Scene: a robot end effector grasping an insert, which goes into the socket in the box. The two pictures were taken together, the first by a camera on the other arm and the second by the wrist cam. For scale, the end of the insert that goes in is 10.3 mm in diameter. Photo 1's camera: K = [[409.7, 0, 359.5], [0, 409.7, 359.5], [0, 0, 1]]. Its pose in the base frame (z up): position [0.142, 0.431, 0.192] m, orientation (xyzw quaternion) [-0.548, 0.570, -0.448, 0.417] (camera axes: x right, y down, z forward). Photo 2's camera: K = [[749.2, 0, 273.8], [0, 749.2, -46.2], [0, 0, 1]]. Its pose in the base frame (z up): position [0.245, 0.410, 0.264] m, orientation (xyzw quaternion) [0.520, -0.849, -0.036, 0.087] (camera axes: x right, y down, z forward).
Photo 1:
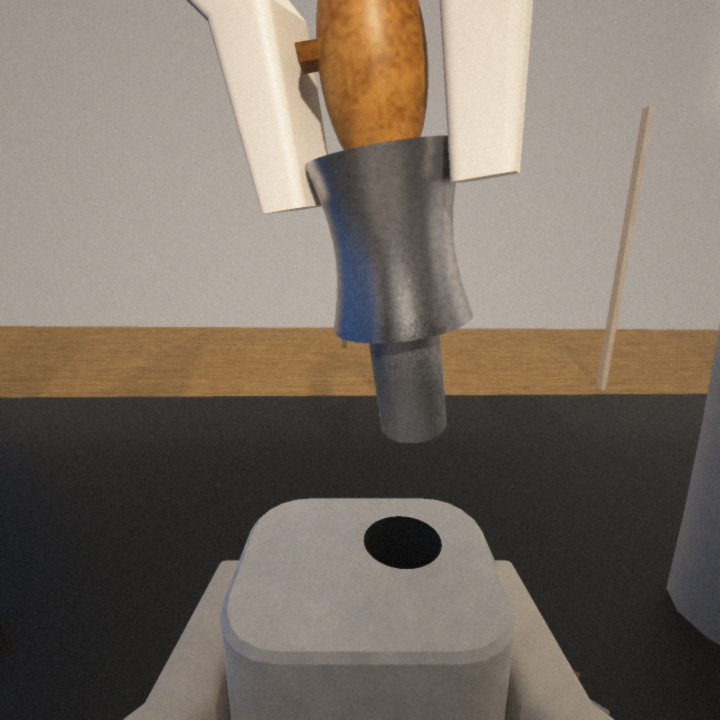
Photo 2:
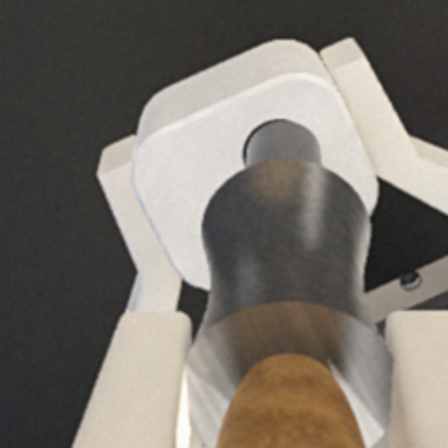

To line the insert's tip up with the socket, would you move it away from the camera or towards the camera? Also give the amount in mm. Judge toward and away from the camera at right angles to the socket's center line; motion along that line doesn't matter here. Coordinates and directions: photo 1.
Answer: Towards, 7 mm
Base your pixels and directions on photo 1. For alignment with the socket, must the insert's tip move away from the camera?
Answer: No
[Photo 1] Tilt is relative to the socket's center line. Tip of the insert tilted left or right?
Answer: Right
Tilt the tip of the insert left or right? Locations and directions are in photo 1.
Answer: Left
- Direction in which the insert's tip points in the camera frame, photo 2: [0.00, -0.30, 0.95]
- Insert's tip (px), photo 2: (283, 151)
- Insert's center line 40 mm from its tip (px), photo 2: (289, 400)
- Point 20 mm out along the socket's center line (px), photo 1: (406, 417)
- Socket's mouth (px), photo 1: (402, 540)
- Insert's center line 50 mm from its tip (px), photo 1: (371, 52)
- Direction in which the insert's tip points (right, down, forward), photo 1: [0.14, 0.93, 0.34]
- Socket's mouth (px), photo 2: (278, 153)
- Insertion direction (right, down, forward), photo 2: [-0.10, -0.16, 0.98]
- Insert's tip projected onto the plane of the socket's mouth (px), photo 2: (273, 110)
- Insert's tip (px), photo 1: (413, 426)
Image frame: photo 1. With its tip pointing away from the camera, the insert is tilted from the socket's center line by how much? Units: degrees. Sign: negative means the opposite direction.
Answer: 6
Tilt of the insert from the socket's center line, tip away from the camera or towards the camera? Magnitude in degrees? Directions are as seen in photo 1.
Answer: Away, 6°
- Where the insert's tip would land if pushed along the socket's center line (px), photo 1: (410, 512)
